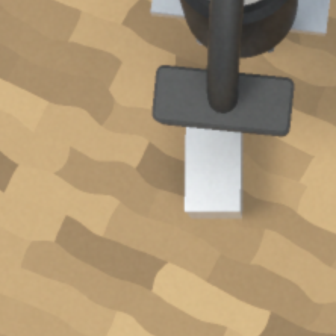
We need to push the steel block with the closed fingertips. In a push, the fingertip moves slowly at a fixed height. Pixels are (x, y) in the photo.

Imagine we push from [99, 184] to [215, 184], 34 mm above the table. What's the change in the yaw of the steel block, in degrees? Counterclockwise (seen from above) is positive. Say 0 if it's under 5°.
27
